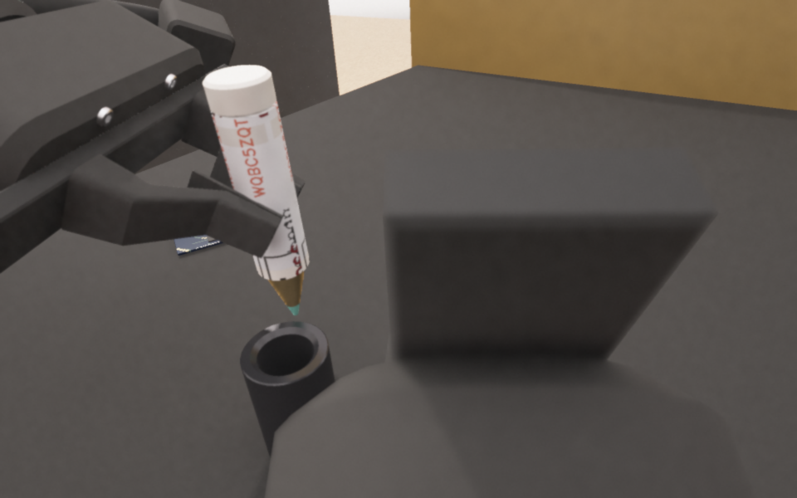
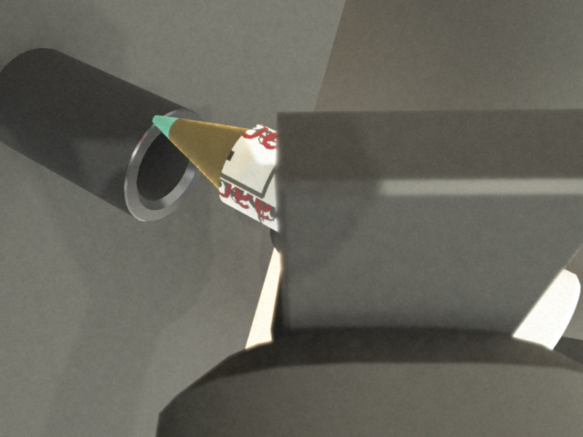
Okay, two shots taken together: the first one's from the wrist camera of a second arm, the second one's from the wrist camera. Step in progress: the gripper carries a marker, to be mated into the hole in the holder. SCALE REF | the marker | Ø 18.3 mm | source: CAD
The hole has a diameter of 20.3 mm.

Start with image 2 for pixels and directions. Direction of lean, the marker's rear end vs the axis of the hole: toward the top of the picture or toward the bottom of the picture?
down

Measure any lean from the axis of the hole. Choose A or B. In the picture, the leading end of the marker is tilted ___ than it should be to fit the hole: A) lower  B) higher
B

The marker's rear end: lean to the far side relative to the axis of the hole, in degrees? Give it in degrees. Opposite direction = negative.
2.9

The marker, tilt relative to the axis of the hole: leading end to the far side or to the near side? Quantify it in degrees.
2.9° to the near side

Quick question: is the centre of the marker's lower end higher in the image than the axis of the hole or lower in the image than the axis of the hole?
higher

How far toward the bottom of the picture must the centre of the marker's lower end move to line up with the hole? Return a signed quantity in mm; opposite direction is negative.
8.8

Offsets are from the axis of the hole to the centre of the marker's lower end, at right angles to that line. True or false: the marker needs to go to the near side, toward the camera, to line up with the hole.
False
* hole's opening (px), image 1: [284, 350]
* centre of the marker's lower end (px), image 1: [295, 313]
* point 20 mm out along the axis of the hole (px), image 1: [273, 306]
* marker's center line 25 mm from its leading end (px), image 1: [283, 262]
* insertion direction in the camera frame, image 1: [0.06, 0.84, 0.54]
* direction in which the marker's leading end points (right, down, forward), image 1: [0.06, 0.80, 0.59]
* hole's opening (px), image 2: [170, 167]
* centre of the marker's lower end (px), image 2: [155, 119]
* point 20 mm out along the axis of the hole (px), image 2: [234, 199]
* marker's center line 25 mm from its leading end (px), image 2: [246, 165]
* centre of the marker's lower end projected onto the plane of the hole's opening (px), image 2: [151, 117]
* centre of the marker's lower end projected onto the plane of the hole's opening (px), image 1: [296, 316]

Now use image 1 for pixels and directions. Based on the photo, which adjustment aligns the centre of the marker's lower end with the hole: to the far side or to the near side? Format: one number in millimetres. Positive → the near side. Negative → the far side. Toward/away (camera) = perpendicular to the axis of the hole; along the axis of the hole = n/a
16.6
